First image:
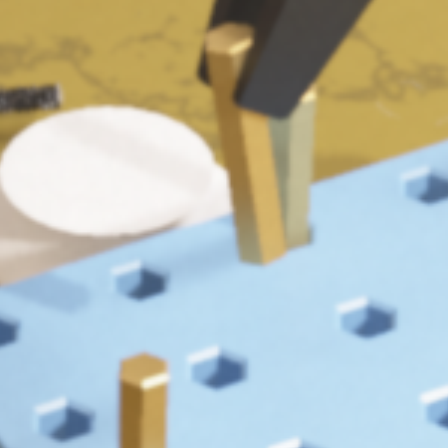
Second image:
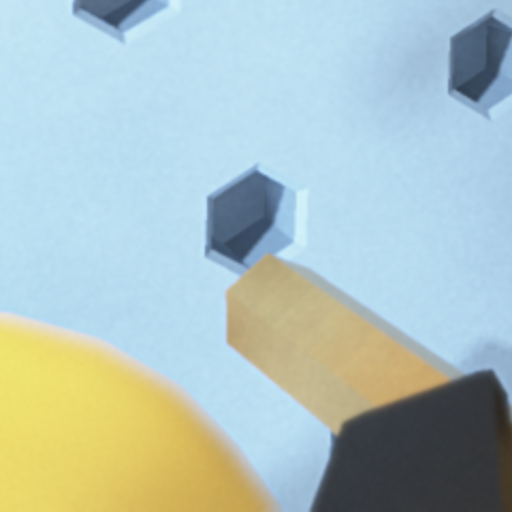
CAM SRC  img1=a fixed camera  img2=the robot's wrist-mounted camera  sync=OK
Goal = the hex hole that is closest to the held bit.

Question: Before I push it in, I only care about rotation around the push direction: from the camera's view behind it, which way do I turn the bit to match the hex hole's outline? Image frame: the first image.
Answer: Clockwise
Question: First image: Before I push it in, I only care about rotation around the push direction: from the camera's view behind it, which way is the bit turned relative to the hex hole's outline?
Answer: Counterclockwise
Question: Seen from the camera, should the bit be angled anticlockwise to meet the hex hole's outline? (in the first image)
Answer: No
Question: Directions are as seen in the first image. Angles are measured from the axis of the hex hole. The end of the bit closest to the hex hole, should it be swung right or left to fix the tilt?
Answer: It should be swung left.
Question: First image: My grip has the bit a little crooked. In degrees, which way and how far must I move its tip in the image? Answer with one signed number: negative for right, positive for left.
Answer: 9°
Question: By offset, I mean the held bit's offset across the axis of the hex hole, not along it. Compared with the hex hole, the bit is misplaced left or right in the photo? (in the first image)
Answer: Right
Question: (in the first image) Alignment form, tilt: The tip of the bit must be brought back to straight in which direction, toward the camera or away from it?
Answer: The tip must be brought back 3° away from the camera.
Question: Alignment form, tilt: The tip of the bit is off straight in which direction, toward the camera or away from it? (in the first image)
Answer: The tip is off straight by 3° toward the camera.
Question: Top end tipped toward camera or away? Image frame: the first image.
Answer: away
